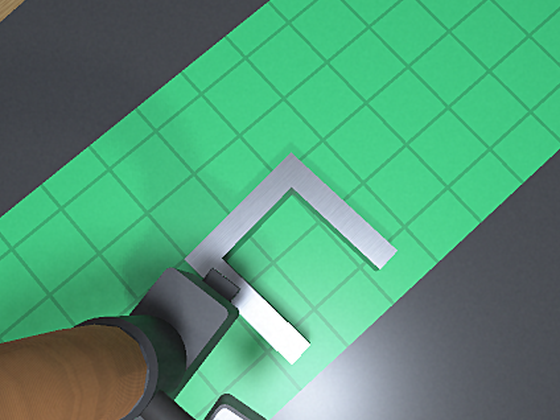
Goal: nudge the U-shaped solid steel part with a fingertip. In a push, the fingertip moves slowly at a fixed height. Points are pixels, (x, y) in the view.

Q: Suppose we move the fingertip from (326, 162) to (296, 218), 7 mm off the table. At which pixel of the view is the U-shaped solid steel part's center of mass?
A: (280, 246)

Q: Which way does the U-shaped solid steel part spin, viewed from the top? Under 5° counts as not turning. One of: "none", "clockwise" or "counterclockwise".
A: none
